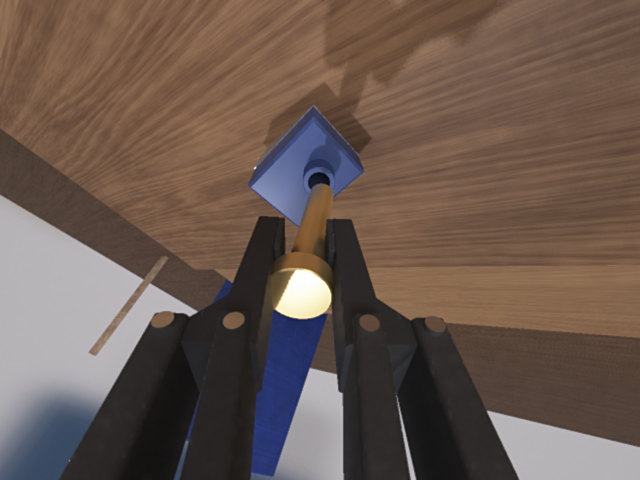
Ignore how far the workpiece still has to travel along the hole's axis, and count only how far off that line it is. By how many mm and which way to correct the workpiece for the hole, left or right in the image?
1.1 mm left
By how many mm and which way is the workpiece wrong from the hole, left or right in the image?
1.1 mm right
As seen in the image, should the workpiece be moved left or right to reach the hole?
Left
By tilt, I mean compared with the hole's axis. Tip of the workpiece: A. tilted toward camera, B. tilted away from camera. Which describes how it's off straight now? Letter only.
B
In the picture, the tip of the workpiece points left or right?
right
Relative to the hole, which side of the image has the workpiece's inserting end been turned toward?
Right
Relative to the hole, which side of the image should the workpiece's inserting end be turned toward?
Left
